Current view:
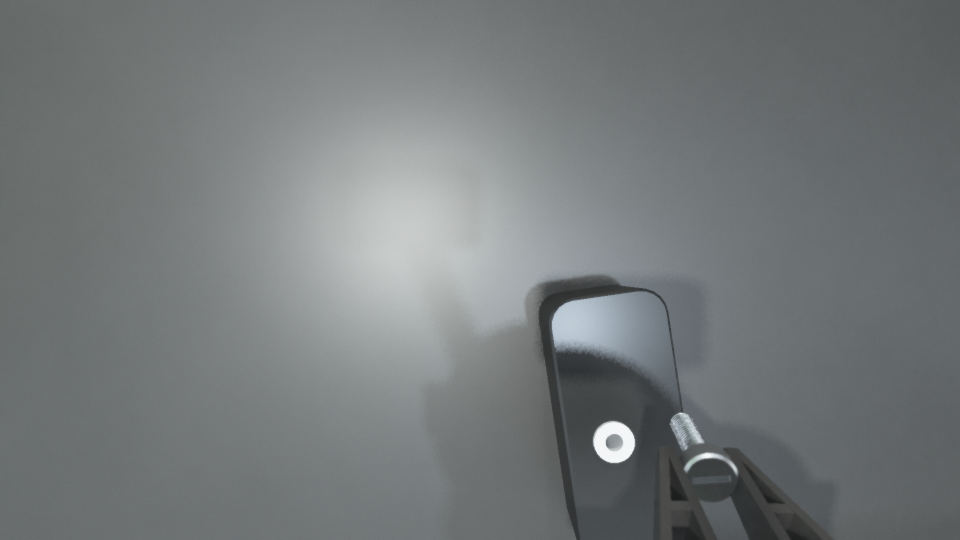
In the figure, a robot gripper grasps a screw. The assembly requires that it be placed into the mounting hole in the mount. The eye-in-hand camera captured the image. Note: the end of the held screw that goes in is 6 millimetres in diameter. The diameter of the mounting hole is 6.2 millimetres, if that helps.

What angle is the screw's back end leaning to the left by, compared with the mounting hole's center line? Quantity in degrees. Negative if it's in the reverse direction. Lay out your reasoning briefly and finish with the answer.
Tip at x=681, y=423
20 mm back along its center line: x=702, y=462
If it were straight, that would be at x=714, y=449
The difference has a component of 11.7 px to the left
At about 4.49 px/mm, that's 11.7 / 4.49 = 2.6 mm
Its back end leans asin(2.6 / 20) = 7° that way, so its tip points to the right
Final answer: 7
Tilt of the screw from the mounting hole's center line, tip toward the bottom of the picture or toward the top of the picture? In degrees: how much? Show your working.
Tip at x=681, y=423
20 mm back along its center line: x=702, y=462
If it were straight, that would be at x=714, y=449
The difference has a component of 13.6 px toward the bottom of the picture
At about 4.43 px/mm, that's 13.6 / 4.43 = 3.1 mm
Its back end leans asin(3.1 / 20) = 9° that way, so its tip points toward the top of the picture
Final answer: up, 9°
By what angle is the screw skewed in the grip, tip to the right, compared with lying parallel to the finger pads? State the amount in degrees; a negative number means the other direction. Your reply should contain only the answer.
7
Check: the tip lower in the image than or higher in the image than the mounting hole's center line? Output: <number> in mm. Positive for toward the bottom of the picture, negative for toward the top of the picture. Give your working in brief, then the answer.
Tip at x=681, y=423, mounting hole at x=614, y=442
Gap along the axis ≈ 41.9 mm
Pushed straight in, it lands at x=637, y=386
Its miss has a component of 56.3 px toward the top of the picture
Scale that way ≈ 2.87 px/mm
Offset = 56.3 / 2.87 = 19.6 mm
Final answer: -19.6
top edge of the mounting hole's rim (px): x=614, y=433
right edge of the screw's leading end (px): x=693, y=423
